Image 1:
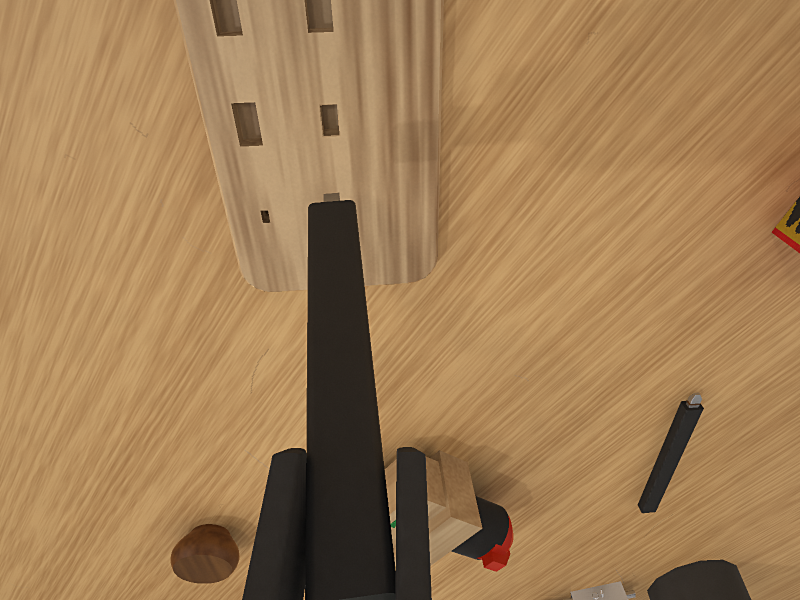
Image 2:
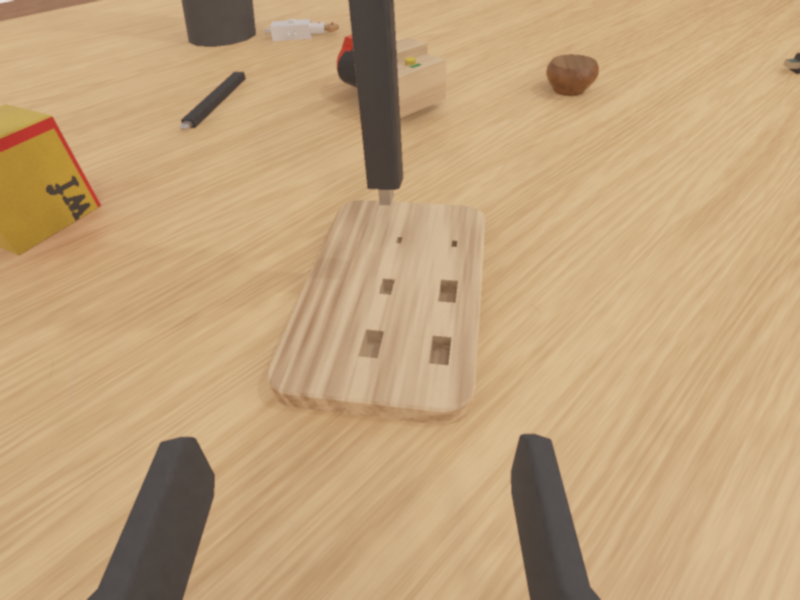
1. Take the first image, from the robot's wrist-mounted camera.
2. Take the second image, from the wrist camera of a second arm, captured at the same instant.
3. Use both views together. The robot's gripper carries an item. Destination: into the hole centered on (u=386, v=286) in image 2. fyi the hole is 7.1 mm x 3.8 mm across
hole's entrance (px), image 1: (329, 120)
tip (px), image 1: (333, 206)
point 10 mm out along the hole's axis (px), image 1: (328, 135)
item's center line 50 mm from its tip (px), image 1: (343, 409)
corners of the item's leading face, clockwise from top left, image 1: (323, 193), (339, 191), (342, 218), (327, 219)
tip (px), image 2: (387, 200)
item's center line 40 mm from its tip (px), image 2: (375, 47)
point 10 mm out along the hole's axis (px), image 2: (384, 261)
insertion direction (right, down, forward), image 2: [0.04, 0.72, 0.69]
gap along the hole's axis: 24.5 mm
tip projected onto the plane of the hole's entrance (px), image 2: (391, 265)
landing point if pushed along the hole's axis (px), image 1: (334, 161)
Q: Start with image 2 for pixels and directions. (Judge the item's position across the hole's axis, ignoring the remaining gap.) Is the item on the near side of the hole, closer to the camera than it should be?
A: No
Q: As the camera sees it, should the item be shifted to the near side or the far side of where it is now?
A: the near side
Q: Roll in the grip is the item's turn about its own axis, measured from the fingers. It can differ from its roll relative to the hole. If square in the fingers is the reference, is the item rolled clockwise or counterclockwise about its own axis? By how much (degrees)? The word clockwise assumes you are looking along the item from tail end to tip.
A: 0°
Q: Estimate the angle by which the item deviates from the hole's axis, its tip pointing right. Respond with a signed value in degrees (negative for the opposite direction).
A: 0
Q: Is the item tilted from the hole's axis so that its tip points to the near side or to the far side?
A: near side
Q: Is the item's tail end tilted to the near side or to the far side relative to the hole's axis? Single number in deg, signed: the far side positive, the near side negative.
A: 8
